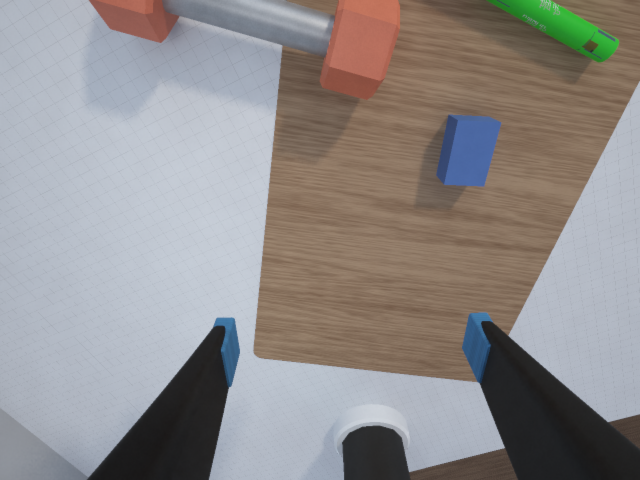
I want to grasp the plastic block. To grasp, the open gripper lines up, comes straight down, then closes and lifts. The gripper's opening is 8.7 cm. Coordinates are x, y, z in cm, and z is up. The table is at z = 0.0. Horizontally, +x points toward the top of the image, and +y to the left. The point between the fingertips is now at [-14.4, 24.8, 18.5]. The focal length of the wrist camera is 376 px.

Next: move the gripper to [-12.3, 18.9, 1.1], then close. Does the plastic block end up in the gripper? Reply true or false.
false
